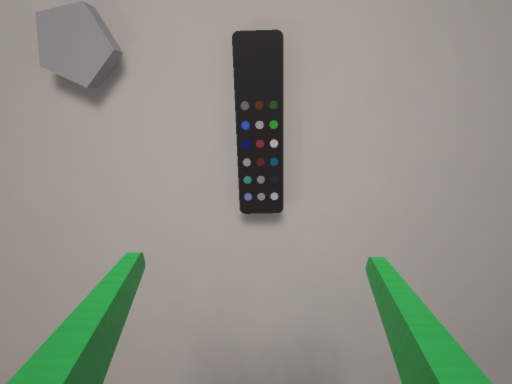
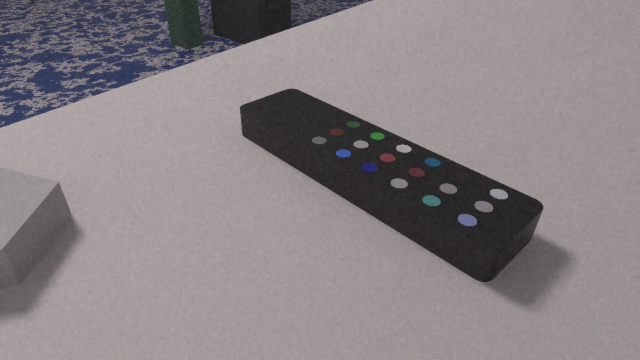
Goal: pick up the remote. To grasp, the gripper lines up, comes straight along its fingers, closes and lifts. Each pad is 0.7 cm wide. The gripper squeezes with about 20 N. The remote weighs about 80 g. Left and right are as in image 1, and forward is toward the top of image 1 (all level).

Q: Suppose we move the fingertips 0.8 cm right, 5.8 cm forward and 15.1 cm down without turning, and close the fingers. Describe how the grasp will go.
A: The fingers miss it, and close on air.
